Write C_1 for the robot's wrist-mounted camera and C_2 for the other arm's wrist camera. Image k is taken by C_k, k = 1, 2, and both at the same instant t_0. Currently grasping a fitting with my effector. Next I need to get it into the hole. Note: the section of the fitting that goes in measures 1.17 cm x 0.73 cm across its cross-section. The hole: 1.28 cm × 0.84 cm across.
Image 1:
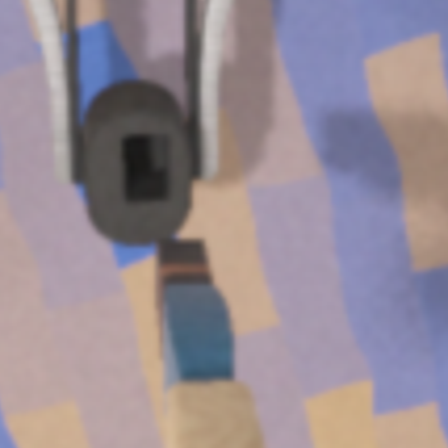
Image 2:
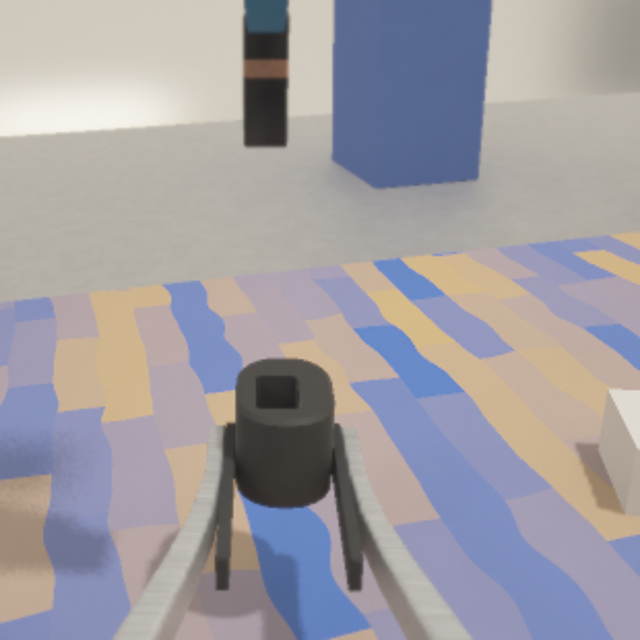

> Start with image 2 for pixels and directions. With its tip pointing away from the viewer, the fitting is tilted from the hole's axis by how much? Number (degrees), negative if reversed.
1.2
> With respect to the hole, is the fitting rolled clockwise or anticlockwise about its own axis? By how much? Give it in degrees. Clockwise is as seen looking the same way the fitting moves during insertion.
Clockwise, 1.2°
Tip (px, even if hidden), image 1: (179, 273)
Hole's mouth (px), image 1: (146, 168)
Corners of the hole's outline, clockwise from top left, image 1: (121, 135), (169, 133), (170, 201), (123, 203)
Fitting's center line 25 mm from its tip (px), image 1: (192, 344)
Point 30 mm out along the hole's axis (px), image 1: (154, 231)
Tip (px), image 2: (265, 139)
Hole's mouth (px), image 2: (277, 391)
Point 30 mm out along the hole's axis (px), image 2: (280, 247)
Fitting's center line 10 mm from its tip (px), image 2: (266, 79)
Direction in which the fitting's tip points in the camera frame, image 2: [0.00, 0.92, 0.40]
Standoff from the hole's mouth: 49.7 mm
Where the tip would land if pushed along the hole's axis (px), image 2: (262, 394)
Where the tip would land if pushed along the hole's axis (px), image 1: (162, 162)
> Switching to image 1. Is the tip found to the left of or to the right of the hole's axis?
Right
